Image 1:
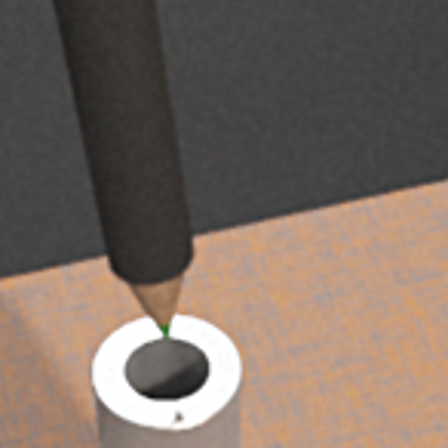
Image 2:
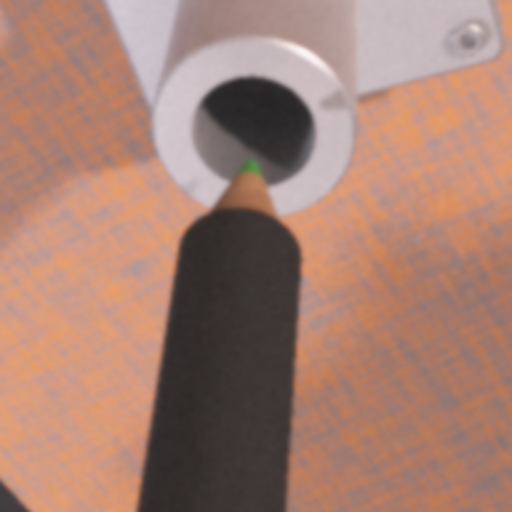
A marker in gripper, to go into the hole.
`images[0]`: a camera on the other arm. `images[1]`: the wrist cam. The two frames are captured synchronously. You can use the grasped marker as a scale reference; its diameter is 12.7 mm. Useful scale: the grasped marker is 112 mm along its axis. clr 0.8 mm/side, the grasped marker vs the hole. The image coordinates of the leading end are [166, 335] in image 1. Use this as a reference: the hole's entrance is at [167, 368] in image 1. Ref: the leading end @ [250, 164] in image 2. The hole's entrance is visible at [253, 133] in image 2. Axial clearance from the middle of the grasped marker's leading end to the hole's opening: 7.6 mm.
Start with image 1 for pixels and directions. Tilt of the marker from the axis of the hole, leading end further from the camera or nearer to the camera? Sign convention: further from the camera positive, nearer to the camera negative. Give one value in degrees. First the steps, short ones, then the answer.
Leading end at [166, 335]
50 mm back along its center line: [115, 60]
If it were straight, that would be at [153, 65]
The difference has a component of 8.3 px further from the camera
At about 4.57 px/mm, that's 8.3 / 4.57 = 1.8 mm
Its tail end leans asin(1.8 / 50) = 2° that way, so its leading end points nearer to the camera
=> -2

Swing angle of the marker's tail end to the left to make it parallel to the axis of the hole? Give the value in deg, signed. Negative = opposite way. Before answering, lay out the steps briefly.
Leading end at [166, 335]
50 mm back along its center line: [115, 60]
If it were straight, that would be at [153, 65]
The difference has a component of 38.1 px to the left
At about 7.76 px/mm, that's 38.1 / 7.76 = 4.9 mm
Its tail end leans asin(4.9 / 50) = 6° that way, so its leading end points to the right
=> -6

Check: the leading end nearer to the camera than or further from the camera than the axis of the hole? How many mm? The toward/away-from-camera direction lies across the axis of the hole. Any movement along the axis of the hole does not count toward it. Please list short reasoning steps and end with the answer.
Image 1: leading end at [166, 335], hole at [167, 368]
Image 2: leading end at [250, 164], hole at [253, 133]
Let g be the gap along the axis, d the offset away from image 1's camera, and s the offset to the right in image 1
s ≈ 0.1 mm
In image 1 it looks 5.0 mm out along the axis: 0.67 g + 0.74 d = 5.0
In image 2 it looks 0.1 mm across the axis (right is positive): -0.91 d - 0.41 s = 0.1
Solving: g = 7.6 mm, d = -0.2 mm
=> nearer, 0.2 mm

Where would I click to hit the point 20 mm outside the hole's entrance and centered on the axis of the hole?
[162, 276]

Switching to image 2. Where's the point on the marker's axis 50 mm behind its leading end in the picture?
[212, 502]

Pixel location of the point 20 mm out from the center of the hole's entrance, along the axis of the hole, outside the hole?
[242, 225]

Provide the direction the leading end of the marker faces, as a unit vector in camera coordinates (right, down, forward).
[0.00, -0.68, 0.73]

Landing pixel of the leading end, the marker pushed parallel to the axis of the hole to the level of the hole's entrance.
[254, 131]

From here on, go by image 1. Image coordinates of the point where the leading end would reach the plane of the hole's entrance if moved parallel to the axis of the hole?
[167, 369]
